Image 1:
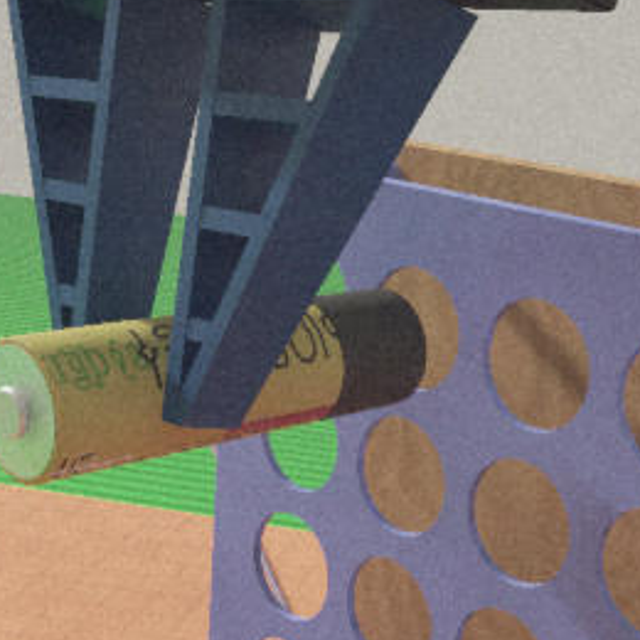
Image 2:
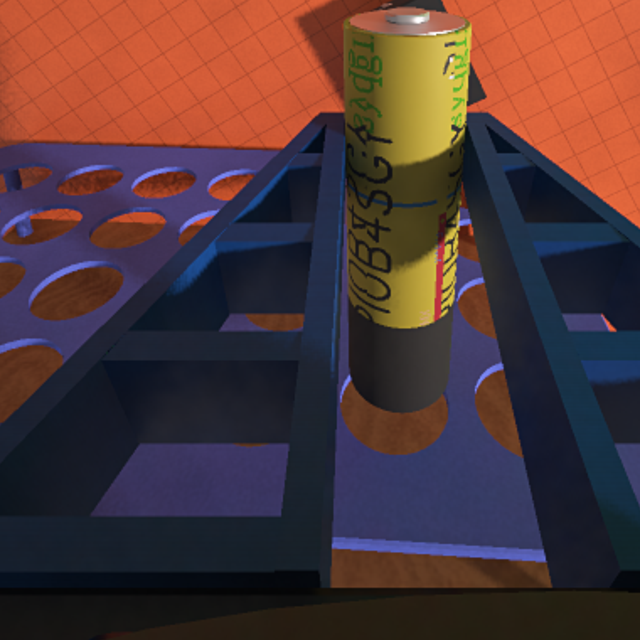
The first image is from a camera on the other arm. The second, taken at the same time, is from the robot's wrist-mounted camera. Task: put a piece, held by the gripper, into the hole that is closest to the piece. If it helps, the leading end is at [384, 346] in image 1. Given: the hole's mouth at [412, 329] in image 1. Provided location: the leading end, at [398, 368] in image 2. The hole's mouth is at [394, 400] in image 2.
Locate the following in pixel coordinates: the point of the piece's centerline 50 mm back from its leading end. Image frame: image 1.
[118, 393]

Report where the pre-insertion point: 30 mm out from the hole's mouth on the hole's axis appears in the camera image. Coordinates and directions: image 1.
[267, 352]

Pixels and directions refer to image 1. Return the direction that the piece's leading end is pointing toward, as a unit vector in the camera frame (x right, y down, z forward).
[0.67, -0.15, 0.73]

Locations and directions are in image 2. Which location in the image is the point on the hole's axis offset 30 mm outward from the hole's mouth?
[399, 263]

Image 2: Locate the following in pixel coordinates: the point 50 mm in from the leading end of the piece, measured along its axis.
[404, 117]

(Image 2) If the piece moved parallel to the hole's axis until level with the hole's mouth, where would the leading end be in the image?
[397, 389]

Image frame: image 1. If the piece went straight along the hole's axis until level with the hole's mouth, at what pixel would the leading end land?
[407, 342]

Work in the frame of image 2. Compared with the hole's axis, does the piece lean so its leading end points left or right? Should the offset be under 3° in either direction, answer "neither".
neither

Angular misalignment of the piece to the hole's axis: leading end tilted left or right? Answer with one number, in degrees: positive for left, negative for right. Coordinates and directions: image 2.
-1

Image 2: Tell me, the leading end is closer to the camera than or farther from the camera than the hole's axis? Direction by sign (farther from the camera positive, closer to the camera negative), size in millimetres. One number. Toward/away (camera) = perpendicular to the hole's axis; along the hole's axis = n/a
+2.3

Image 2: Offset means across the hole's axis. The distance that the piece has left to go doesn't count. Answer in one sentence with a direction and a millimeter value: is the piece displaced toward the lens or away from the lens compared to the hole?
It is displaced 2.3 mm away from the lens.
